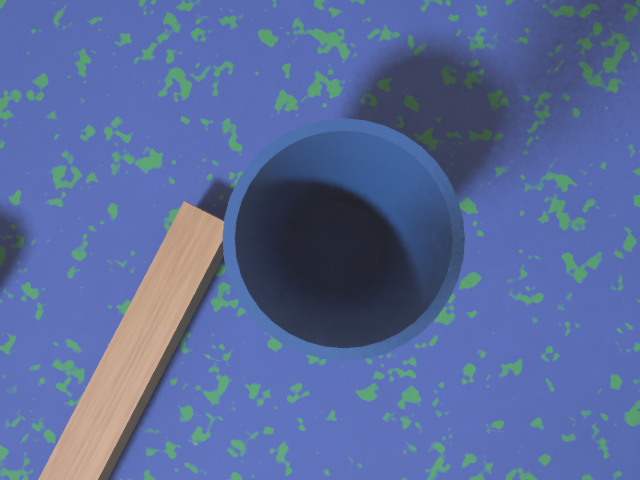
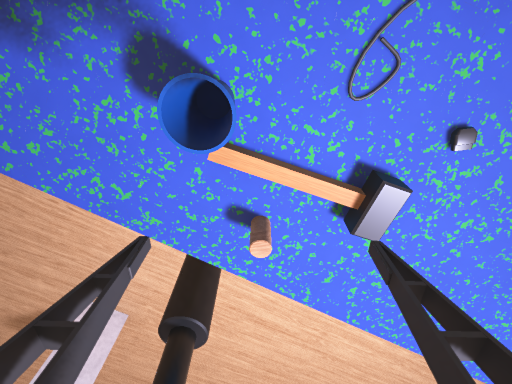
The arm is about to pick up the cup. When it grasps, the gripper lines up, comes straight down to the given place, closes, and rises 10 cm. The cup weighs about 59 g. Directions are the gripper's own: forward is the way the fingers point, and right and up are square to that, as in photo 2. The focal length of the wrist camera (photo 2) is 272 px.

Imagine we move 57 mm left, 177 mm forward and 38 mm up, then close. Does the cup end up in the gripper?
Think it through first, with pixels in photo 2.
Open fingertips: [152, 104] and [258, 105]
Their height above the table: 51 mm
Way in: clear.
The fingers overlap it by 45 mm from their tips.
Width at the pads: 65 mm
Once gripped, the pads press on it head-on.
Weight: about 59 g
Center of mass: [207, 106], 5 mm horizontally from the middle of where it's gripped
The pads can hold that.
Answer: Yes.
